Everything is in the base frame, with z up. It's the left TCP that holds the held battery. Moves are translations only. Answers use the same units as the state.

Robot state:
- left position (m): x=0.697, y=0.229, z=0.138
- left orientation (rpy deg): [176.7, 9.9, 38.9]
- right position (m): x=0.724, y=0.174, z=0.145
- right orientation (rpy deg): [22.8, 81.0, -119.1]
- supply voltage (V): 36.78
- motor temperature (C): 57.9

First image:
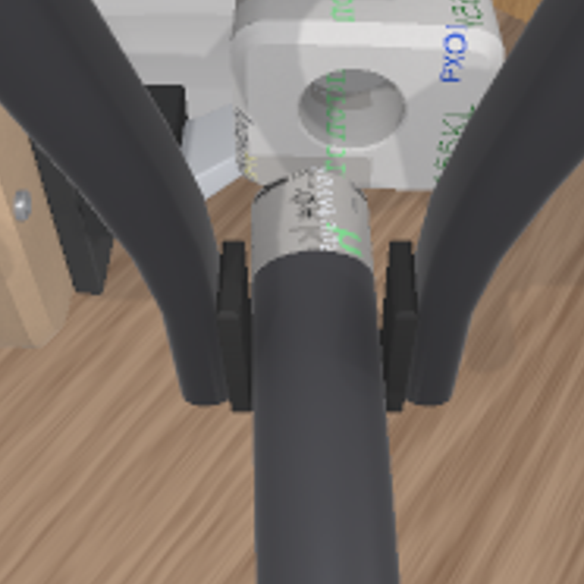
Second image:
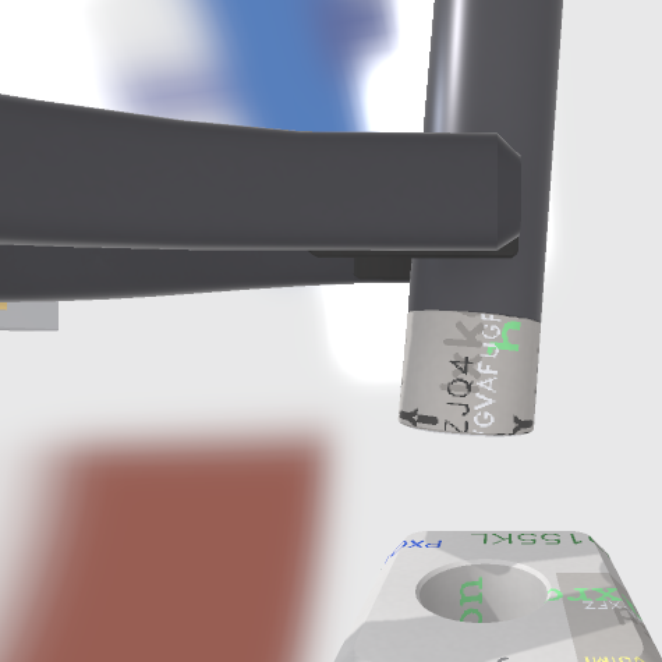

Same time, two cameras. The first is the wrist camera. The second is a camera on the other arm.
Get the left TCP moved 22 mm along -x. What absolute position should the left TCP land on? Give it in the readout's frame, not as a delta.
x=0.675, y=0.229, z=0.138
